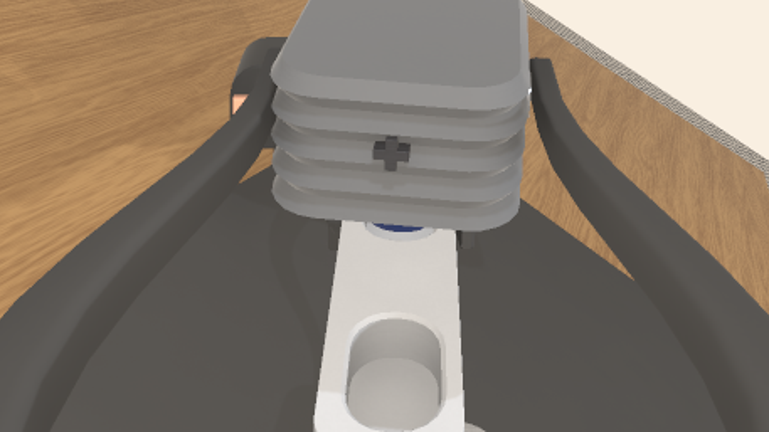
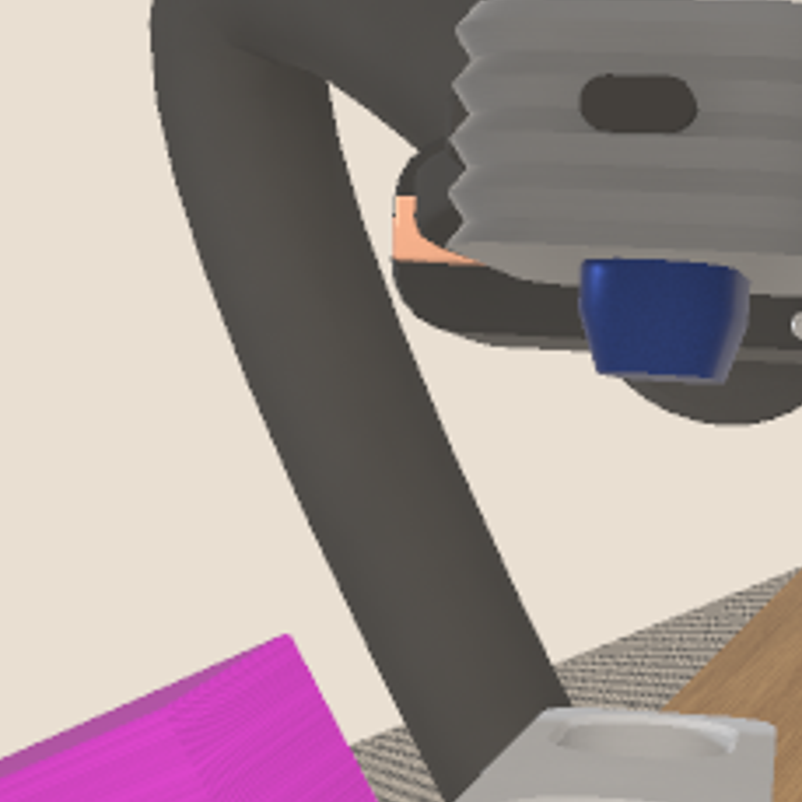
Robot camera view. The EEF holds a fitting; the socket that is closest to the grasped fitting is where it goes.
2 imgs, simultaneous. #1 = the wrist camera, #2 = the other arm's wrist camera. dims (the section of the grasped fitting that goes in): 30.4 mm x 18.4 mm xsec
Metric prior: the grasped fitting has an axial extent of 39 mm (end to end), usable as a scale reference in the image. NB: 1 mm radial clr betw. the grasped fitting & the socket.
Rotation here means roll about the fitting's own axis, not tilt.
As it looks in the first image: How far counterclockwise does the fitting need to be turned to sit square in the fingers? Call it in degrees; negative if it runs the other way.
5

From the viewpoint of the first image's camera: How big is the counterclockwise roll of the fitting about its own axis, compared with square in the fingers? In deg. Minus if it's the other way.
-5

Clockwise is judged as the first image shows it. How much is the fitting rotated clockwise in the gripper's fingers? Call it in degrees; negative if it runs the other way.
5

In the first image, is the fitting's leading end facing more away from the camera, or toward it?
Away

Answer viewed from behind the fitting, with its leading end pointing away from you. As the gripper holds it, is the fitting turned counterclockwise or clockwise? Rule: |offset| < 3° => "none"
Clockwise
